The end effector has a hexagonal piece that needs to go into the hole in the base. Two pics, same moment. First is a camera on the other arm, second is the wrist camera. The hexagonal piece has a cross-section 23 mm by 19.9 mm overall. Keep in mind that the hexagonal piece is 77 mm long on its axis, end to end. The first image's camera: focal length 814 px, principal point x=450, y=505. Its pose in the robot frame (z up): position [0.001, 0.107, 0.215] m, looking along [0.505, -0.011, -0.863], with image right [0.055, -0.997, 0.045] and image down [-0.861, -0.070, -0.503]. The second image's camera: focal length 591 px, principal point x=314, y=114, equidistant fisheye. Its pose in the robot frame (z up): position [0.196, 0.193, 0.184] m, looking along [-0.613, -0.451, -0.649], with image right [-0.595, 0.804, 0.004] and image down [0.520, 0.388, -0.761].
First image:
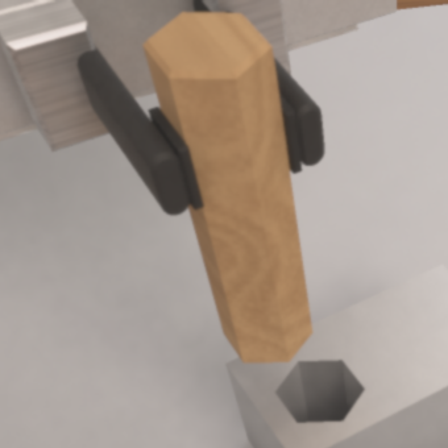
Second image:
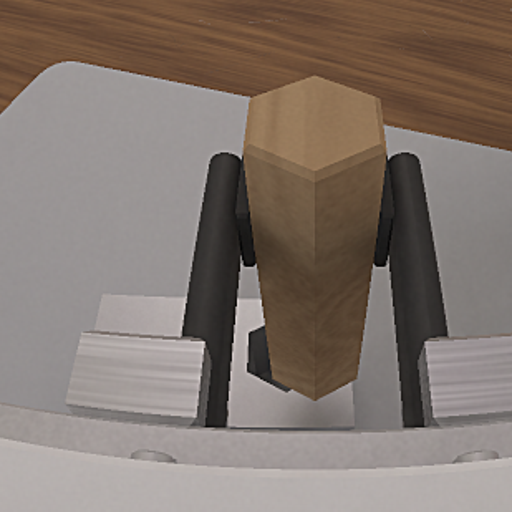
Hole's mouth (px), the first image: x=320, y=390
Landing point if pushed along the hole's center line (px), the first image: x=277, y=376
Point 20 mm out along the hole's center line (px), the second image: x=283, y=316
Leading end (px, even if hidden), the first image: x=268, y=335
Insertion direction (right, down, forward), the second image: [0.00, 0.76, 0.65]
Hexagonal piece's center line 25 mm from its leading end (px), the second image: x=314, y=308

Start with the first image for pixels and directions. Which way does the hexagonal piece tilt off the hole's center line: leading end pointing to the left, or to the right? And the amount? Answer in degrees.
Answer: 0°
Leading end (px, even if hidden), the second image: x=314, y=359
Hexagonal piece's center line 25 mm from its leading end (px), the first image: x=253, y=262
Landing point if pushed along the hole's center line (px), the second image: x=314, y=386
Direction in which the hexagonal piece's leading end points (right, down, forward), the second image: [0.00, 0.76, 0.65]
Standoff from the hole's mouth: 0.0167 m
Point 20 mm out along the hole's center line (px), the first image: x=312, y=341

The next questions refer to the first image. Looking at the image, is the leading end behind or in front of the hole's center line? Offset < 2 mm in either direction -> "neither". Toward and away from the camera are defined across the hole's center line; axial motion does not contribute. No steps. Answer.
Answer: Behind

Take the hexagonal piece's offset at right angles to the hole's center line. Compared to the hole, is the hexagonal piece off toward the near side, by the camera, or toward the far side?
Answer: Toward the far side, 7.2 mm.
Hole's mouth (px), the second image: x=286, y=352

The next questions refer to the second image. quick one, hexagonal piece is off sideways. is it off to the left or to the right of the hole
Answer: to the right

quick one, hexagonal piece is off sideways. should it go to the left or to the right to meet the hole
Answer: to the left
